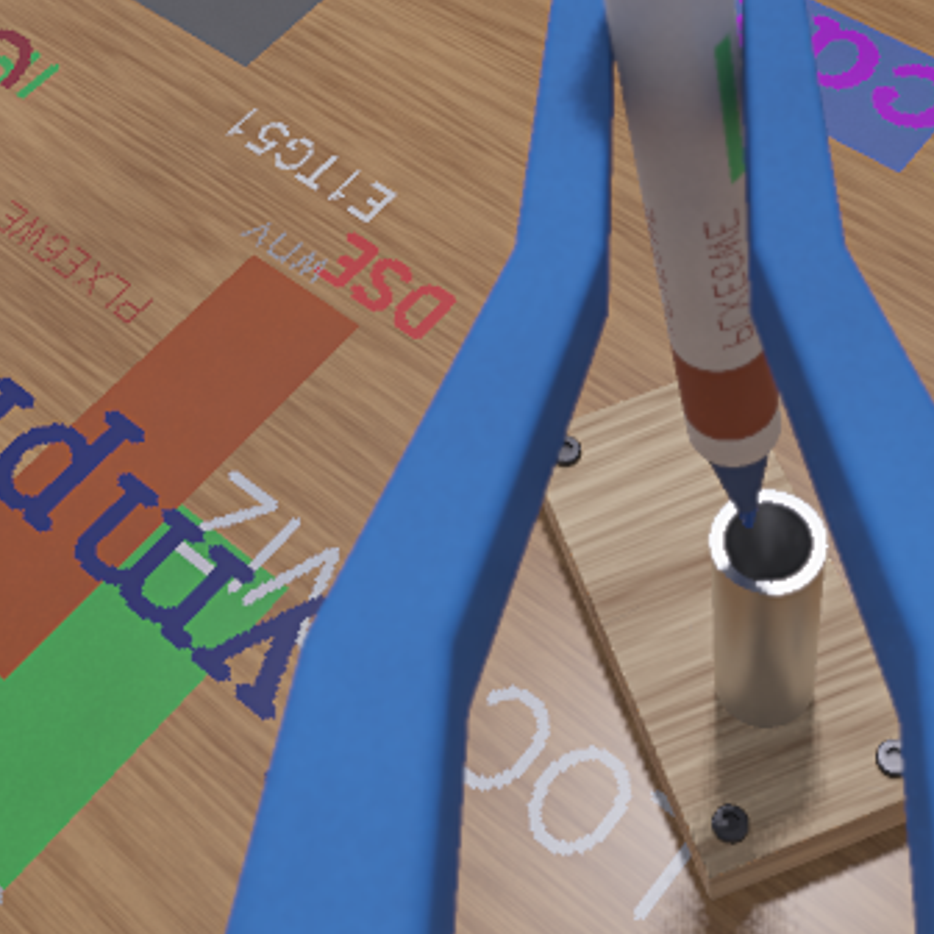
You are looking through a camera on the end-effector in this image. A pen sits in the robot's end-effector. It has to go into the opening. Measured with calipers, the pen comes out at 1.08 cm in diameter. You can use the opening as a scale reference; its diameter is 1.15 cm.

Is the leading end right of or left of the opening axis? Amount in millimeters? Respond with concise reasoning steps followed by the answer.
Leading end at (749,524), opening at (768,541)
Gap along the axis ≈ 3.0 mm
Pushed straight in, it lands at (748,535)
Its miss has a component of 19.4 px left
Scale that way ≈ 8.06 px/mm
Offset = 19.4 / 8.06 = 2.4 mm
Final answer: 2.4 mm left

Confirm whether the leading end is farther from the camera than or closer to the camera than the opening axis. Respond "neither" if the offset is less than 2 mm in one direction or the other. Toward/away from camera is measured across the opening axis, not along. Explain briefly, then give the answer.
Leading end at (749,524), opening at (768,541)
Gap along the axis ≈ 3.0 mm
Pushed straight in, it lands at (748,535)
Its miss has a component of 4.5 px farther from the camera
Scale that way ≈ 7.17 px/mm
Offset = 4.5 / 7.17 = 0.6 mm
Final answer: neither

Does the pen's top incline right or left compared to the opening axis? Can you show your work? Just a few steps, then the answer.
Leading end at (749,524)
50 mm back along its center line: (714,293)
If it were straight, that would be at (751,292)
The difference has a component of 37.2 px left
At about 9.86 px/mm, that's 37.2 / 9.86 = 3.8 mm
Its top leans asin(3.8 / 50) = 4° that way, so its leading end points right
Final answer: Left

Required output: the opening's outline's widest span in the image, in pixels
92

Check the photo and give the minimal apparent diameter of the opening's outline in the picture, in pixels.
82

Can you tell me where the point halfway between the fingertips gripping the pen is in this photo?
(677,20)

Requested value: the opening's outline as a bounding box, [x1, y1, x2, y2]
[722, 500, 814, 583]

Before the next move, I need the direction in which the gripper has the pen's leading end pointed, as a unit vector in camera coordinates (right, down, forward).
[0.18, 0.60, 0.78]

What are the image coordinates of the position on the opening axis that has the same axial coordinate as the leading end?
(768,529)
